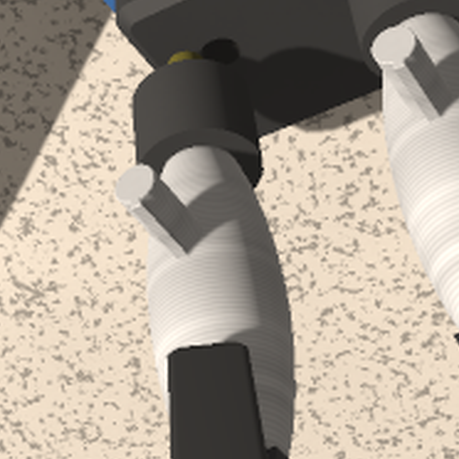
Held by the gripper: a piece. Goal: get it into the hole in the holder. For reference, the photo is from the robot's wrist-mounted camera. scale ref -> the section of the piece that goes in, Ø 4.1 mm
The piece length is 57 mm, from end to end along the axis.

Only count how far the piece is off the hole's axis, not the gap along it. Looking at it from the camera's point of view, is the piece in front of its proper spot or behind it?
front
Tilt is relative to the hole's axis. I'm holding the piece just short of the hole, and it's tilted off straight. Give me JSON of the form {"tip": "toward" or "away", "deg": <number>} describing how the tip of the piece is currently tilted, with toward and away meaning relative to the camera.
{"tip": "away", "deg": 4}
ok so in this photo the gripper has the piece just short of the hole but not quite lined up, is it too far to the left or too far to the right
too far to the left
